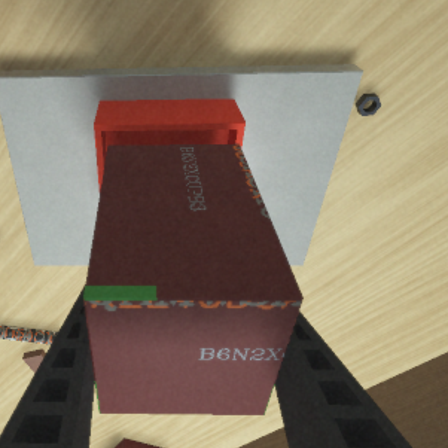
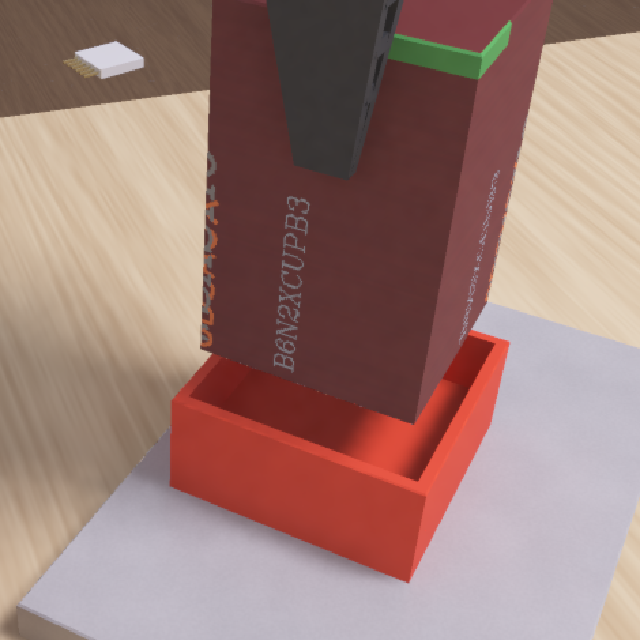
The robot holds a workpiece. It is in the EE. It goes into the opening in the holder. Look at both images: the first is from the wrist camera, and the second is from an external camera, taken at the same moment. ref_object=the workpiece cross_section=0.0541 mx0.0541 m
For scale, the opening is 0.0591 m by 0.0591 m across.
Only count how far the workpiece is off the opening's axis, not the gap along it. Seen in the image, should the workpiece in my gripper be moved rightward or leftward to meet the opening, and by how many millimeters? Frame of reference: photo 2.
Rightward, 1.2 mm
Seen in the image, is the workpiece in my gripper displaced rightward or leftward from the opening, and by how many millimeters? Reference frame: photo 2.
Leftward, 1.2 mm
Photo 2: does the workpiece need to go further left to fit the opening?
no
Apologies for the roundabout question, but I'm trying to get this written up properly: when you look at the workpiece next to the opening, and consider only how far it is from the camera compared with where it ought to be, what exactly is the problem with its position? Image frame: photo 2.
It's too far from the camera
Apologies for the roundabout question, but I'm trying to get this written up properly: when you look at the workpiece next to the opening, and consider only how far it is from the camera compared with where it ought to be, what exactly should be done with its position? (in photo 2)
Move it closer to the camera
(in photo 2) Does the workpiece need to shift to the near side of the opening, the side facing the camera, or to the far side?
near
